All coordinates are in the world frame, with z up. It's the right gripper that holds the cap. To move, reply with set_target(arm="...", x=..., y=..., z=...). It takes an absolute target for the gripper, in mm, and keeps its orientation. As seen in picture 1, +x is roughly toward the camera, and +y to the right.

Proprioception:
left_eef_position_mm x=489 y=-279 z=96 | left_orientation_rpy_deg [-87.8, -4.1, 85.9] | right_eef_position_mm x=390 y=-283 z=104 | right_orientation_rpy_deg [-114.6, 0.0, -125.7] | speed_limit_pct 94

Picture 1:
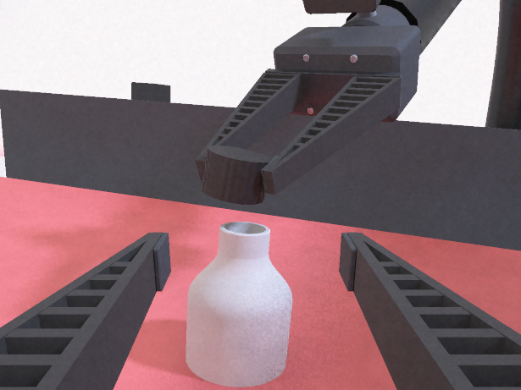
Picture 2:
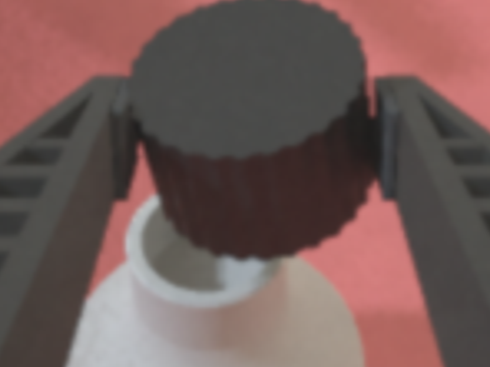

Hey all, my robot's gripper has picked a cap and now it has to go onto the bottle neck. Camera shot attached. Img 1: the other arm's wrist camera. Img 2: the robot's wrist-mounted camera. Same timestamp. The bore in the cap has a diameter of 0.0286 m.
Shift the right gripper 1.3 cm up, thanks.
set_target(arm="right", x=390, y=-283, z=117)
